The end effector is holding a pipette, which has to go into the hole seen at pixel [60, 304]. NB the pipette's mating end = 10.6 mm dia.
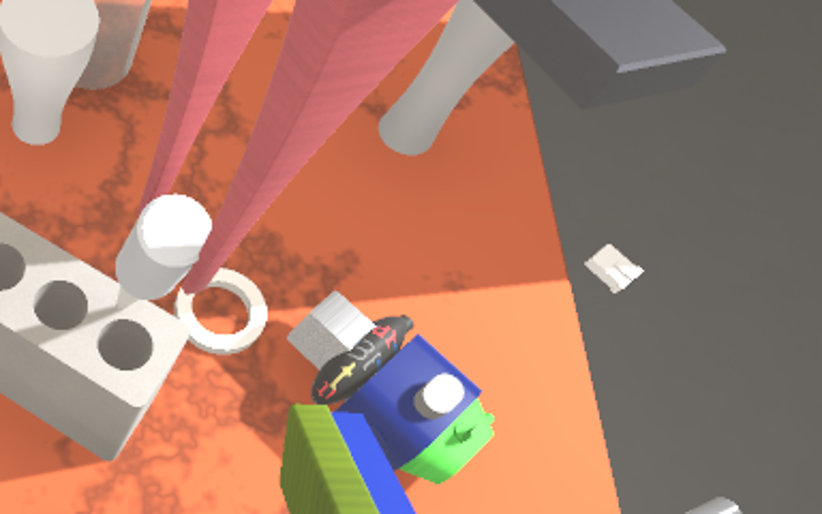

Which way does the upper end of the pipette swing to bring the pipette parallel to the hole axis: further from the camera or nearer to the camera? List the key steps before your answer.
If it were straight, the pipette would be seen about 27° from end-on
It's seen about 14° from end-on
Its upper end leans 27 - 14 = 13° nearer to the camera, so its tip points further from the camera
So: further
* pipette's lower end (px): (118, 308)
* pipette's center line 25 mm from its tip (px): (131, 290)
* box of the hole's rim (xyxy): [33, 280, 88, 330]
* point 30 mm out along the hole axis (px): (71, 256)
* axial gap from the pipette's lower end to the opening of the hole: 0.4 mm
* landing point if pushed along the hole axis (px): (118, 308)
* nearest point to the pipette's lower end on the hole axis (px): (60, 304)
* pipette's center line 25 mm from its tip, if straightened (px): (133, 268)
